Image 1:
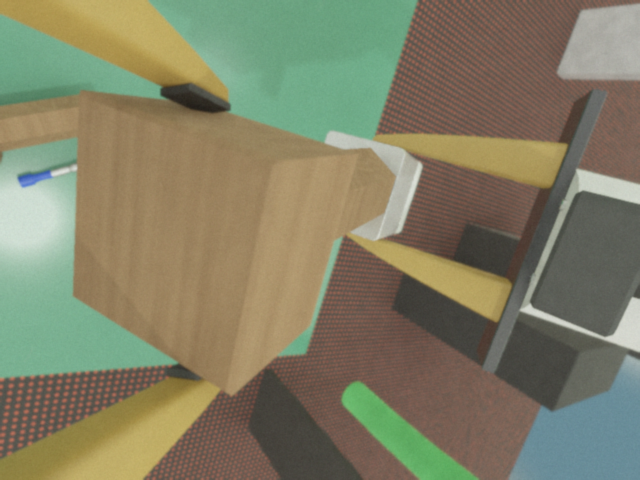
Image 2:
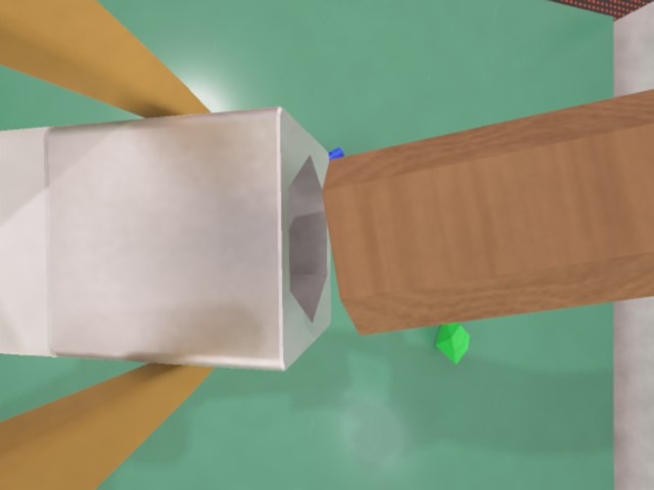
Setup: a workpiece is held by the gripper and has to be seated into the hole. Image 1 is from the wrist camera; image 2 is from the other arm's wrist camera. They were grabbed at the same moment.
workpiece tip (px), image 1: (360, 184)
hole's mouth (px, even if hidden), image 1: (352, 184)
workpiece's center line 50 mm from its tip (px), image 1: (306, 199)
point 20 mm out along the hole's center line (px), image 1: (338, 182)
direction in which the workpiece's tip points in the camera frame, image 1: [0.44, -0.22, 0.87]
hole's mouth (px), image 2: (311, 239)
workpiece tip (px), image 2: (344, 246)
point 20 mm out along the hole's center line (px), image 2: (414, 237)
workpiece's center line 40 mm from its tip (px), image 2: (584, 204)
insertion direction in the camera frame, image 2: [-0.98, 0.01, 0.22]
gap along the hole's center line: 8 mm
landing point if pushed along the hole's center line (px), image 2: (303, 246)
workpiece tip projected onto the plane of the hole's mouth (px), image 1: (364, 185)
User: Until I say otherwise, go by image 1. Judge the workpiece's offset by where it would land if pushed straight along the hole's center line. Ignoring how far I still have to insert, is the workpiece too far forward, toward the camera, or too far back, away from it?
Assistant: It's too far forward.
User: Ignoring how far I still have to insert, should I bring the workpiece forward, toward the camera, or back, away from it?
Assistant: I should bring it back.
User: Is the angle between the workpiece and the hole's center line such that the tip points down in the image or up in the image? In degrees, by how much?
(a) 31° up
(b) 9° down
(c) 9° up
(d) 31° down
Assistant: c
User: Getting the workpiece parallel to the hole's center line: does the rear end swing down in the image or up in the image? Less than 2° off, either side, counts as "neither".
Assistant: up
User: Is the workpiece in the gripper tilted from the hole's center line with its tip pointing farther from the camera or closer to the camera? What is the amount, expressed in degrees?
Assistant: closer, 3°
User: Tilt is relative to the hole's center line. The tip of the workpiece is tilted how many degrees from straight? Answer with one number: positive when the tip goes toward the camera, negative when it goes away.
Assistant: +3°
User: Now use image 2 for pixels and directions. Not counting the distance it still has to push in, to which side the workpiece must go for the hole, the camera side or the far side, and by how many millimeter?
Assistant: To the far side, 6 mm.
